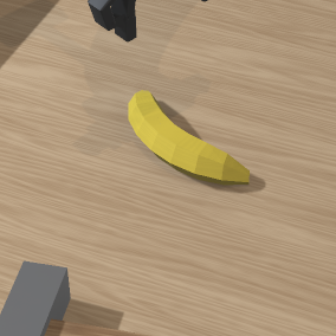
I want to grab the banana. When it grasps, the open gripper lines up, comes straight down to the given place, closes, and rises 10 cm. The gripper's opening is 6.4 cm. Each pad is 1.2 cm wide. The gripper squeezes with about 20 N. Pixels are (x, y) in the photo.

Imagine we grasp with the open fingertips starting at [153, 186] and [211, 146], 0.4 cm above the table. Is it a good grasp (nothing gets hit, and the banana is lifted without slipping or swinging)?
Yes
